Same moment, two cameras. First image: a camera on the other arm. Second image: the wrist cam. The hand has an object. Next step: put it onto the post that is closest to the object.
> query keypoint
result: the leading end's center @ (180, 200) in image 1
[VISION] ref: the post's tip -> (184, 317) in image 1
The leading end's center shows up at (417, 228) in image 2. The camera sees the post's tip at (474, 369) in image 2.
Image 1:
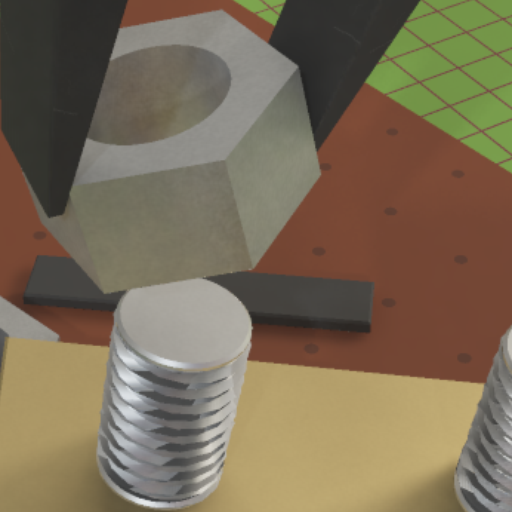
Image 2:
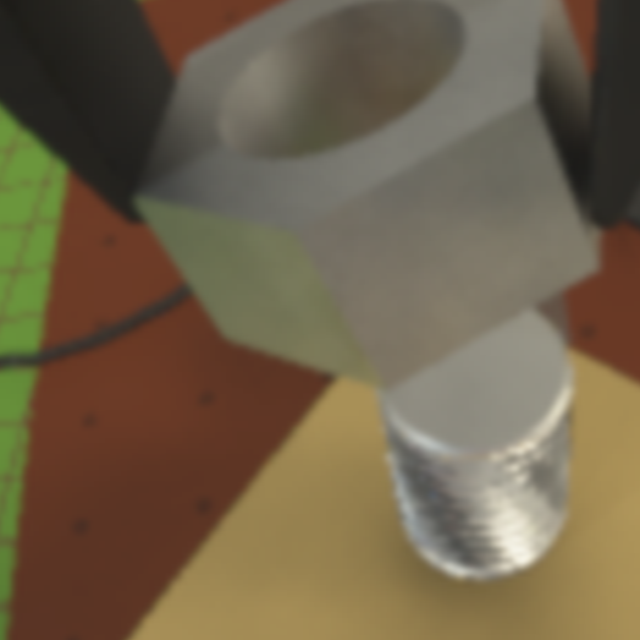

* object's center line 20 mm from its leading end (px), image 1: (149, 95)
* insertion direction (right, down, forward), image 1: [-0.16, 0.75, 0.64]
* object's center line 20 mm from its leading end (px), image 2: (341, 75)
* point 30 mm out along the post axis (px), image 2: (464, 207)
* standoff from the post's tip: 26.5 mm
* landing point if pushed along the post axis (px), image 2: (432, 368)
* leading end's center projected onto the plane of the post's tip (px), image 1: (159, 325)
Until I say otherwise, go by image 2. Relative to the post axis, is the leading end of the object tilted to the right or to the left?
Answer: right
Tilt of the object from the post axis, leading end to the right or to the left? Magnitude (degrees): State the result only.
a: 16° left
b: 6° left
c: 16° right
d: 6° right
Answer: c
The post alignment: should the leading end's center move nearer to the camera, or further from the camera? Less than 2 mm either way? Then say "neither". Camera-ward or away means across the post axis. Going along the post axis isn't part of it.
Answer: neither
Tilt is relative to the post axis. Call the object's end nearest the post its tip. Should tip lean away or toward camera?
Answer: away
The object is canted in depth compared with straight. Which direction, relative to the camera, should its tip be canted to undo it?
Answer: Away from the camera
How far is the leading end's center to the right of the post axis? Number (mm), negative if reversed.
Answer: -4.8
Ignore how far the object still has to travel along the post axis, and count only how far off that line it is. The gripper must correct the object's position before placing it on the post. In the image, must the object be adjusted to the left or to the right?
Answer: To the right
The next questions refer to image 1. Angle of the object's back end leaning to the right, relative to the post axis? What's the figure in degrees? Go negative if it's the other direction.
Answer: -20
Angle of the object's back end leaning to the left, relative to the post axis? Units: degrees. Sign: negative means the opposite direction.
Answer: 20
